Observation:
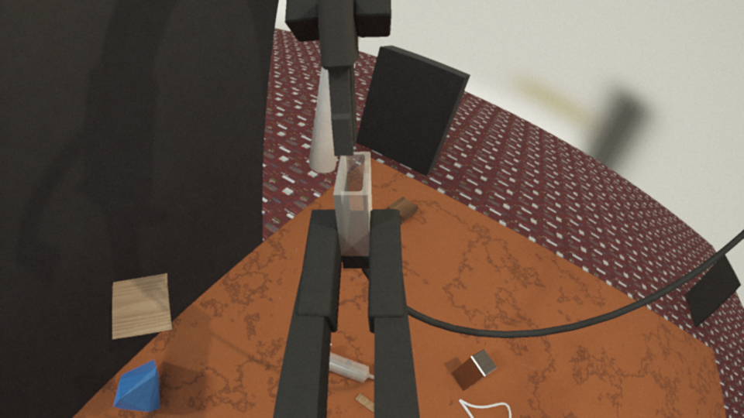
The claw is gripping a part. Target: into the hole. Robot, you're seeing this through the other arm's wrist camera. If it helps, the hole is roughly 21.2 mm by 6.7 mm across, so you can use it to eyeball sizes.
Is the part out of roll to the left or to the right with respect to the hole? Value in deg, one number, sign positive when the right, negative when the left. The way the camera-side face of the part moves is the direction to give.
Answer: 0
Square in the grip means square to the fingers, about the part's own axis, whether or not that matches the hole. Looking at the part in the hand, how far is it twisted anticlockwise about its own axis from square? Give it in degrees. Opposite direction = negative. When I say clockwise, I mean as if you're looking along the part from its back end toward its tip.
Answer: 0
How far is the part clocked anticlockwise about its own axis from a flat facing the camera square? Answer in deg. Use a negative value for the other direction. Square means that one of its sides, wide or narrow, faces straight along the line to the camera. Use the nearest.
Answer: -7
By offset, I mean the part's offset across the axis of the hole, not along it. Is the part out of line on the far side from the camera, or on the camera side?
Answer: On the far side from the camera, 4.5 mm.
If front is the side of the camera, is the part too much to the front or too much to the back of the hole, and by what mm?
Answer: Too much to the back, 4.5 mm.
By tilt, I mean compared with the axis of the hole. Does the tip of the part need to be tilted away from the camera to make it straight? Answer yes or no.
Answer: yes
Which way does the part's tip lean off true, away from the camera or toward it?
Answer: Toward
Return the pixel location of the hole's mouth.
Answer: (353,171)
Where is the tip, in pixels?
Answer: (346,145)
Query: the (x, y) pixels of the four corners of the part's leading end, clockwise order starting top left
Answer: (341,136), (357,135), (353,155), (334,156)
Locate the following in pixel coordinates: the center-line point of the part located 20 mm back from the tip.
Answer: (343,82)
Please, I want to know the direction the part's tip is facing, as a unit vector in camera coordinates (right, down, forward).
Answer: [0.02, 0.84, 0.53]
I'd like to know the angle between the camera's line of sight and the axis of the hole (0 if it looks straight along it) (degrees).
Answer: 56
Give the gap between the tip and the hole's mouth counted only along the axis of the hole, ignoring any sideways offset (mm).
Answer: 7.1
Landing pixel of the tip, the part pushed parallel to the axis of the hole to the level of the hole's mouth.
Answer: (348,164)
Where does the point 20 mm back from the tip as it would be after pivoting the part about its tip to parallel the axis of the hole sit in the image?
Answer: (342,85)
